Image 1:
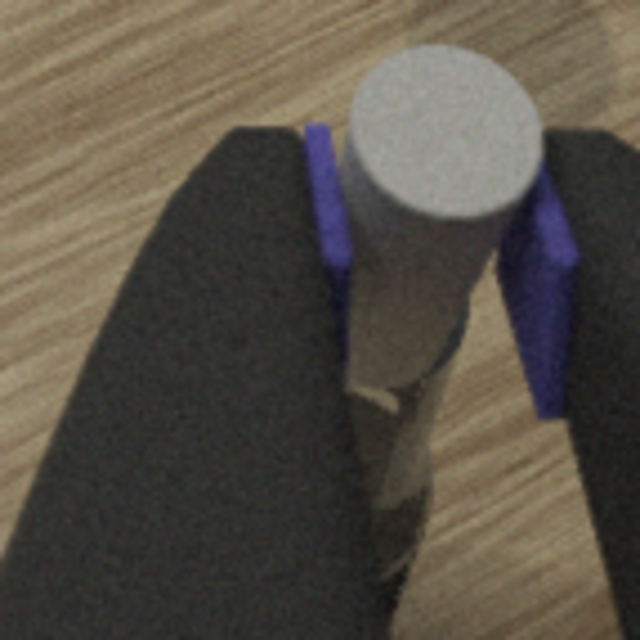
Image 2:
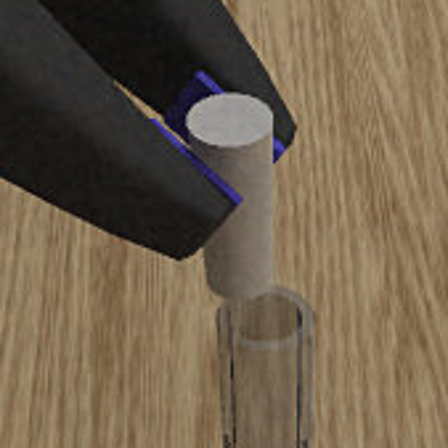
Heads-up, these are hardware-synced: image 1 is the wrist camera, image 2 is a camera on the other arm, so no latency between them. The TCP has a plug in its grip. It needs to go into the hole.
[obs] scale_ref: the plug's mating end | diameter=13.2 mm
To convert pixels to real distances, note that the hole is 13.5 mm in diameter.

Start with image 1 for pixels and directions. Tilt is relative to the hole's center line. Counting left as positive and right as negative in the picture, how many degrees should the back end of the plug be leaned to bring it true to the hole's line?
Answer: 3°
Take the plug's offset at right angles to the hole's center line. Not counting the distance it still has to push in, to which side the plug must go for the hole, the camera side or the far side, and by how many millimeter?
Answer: To the far side, 5 mm.
